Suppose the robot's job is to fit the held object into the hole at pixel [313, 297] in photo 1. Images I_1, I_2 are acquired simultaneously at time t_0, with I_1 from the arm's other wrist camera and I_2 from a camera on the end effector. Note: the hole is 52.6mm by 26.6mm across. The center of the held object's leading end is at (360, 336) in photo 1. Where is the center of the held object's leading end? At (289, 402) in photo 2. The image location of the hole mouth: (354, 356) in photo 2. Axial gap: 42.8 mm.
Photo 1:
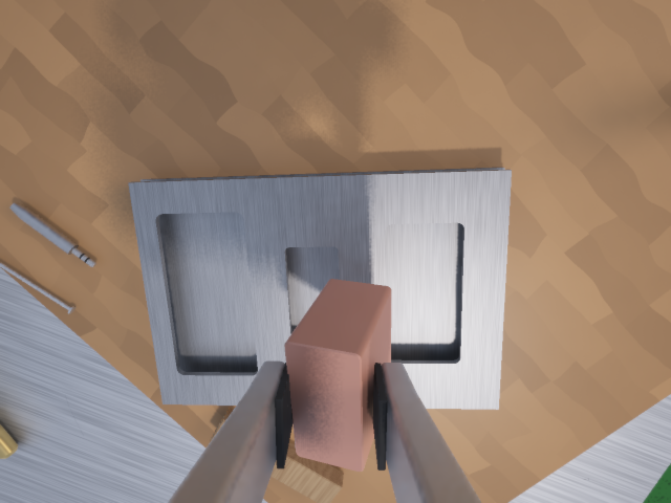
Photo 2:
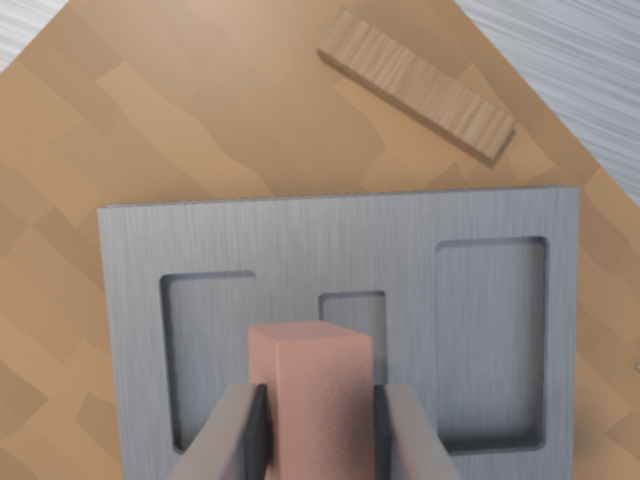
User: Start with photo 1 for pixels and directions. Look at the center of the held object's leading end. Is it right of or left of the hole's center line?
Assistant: right
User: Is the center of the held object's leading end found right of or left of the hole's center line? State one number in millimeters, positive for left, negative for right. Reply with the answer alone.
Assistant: -25
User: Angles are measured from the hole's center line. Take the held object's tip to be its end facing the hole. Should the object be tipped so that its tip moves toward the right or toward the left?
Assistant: Its tip should move toward the left.
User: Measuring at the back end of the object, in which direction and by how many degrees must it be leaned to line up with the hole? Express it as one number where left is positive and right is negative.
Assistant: -11.0°
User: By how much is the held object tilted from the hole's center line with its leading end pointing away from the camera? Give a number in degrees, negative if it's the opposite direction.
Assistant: -13.8
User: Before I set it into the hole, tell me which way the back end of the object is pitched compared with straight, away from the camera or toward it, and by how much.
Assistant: Away from the camera by 13.8°
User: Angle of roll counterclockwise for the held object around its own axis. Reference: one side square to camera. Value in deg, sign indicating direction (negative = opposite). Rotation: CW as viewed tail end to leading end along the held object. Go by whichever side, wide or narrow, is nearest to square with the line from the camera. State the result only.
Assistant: 21.4
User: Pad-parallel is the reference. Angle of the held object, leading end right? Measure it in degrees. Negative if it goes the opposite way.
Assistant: 17.6
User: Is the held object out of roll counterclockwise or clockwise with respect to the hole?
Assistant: clockwise
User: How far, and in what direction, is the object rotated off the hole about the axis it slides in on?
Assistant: 2.4 degrees clockwise
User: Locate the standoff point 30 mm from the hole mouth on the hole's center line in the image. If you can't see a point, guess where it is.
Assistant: (304, 321)
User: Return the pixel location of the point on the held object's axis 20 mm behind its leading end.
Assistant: (346, 366)
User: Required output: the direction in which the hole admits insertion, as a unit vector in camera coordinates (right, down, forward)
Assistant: [0.09, -0.26, 0.96]
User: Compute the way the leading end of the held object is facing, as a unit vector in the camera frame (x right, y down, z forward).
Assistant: [0.32, -0.42, 0.85]
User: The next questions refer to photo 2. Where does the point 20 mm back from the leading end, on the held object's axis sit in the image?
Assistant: (305, 417)
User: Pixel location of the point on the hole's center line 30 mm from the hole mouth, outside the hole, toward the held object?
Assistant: (363, 386)
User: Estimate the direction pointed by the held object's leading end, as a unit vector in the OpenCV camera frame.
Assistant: [-0.28, 0.04, 0.96]
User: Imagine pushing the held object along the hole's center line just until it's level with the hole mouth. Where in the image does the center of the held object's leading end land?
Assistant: (290, 357)
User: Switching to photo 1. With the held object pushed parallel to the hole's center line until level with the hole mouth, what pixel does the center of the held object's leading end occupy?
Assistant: (363, 299)
